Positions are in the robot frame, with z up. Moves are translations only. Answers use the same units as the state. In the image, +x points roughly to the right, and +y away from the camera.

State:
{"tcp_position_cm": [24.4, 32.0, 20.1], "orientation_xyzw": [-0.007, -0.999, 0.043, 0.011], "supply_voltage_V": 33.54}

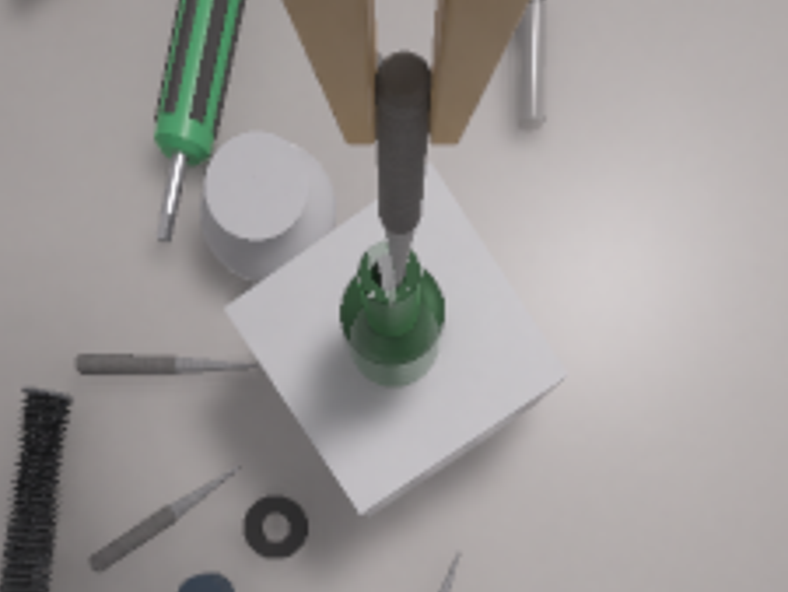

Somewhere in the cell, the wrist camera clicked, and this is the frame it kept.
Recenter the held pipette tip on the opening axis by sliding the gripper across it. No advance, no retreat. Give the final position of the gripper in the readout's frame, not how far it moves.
[24.2, 32.4, 20.1]
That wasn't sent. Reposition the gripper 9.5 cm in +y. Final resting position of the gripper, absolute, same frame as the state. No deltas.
[24.4, 41.5, 20.1]
